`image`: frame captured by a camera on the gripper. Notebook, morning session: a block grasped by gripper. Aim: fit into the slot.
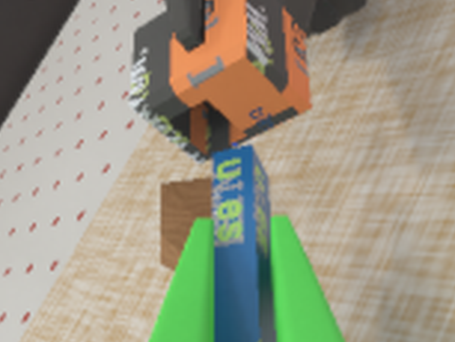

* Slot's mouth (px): (207, 128)
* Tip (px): (241, 165)
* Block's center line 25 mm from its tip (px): (243, 241)
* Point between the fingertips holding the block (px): (242, 239)
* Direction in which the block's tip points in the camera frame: [-0.03, -0.82, 0.57]
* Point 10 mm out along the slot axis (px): (206, 158)
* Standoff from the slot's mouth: 0.2 mm
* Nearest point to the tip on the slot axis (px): (207, 129)
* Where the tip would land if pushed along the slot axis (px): (241, 164)
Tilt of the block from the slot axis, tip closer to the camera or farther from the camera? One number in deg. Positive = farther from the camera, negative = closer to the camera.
0
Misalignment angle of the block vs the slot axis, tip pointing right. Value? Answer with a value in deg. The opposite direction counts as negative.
0
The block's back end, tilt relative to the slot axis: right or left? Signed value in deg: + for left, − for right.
0
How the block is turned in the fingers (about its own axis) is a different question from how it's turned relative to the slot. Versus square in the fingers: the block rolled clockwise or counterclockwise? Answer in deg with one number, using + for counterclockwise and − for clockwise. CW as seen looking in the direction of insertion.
18
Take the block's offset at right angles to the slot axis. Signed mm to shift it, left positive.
8.8 mm
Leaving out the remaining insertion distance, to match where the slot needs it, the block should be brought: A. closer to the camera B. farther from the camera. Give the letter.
A
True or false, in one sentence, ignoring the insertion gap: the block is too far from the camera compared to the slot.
True, it is too far from the camera.
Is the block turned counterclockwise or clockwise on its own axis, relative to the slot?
Clockwise
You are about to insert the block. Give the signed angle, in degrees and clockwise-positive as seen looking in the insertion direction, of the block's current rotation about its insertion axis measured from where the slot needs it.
+17°
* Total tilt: 0°
